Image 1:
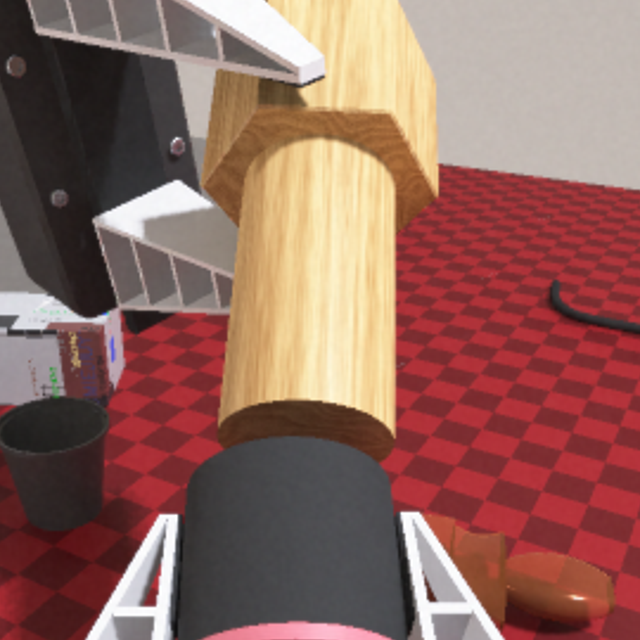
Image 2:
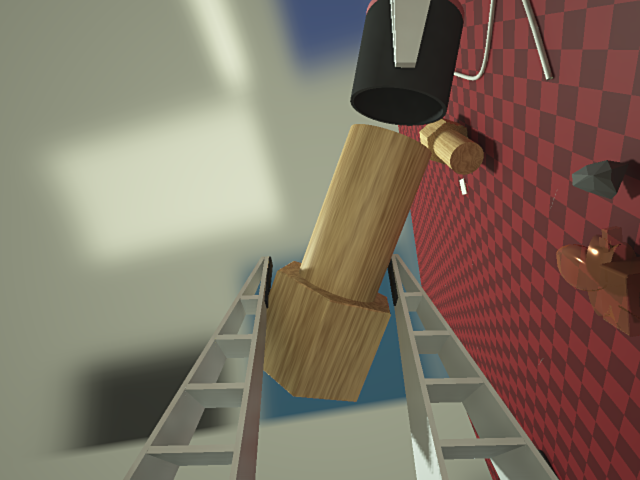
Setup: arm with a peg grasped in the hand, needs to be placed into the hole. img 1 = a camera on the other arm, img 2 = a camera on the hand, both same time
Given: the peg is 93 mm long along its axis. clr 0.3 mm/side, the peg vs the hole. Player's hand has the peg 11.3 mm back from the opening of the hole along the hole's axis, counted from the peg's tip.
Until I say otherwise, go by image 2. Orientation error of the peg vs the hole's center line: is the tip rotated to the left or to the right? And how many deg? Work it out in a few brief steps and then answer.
Tip at [390, 141]
50 mm back along its center line: [344, 265]
If it were straight, that would be at [365, 272]
The difference has a component of 23.0 px to the left
At about 2.63 px/mm, that's 23.0 / 2.63 = 8.7 mm
Its back end leans asin(8.7 / 50) = 10° that way, so its tip points to the right
Answer: right, 10°
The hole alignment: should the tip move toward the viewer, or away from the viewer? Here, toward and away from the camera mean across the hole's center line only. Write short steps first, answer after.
Image 2: tip at [390, 141], hole at [397, 108]
Image 1: tip at [305, 442], hole at [288, 496]
Let g be the gap along the axis, d the offset away from image 2's camera, and s the offset to the right in image 2
s ≈ -0.1 mm
In image 2 it looks 11.7 mm out along the axis: 0.93 g + 0.37 d = 11.7
In image 1 it looks 3.2 mm across the axis (right is positive): 1.0 d - 0.05 s = 3.2
Solving: g = 11.3 mm, d = 3.2 mm
Answer: toward
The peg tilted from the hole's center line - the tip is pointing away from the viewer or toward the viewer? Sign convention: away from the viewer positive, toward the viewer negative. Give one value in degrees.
-4
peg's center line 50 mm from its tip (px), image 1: [317, 222]
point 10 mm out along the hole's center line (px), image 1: [287, 448]
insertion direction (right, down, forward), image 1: [0.01, 0.82, -0.58]
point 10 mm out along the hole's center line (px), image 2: [391, 135]
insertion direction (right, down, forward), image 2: [0.18, -0.98, -0.01]
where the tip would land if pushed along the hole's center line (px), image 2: [396, 111]
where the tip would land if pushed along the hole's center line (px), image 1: [307, 495]
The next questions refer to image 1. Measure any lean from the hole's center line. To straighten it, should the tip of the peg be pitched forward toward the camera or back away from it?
The tip should be pitched forward toward the camera.
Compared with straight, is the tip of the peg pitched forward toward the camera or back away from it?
The tip is pitched back away from the camera.
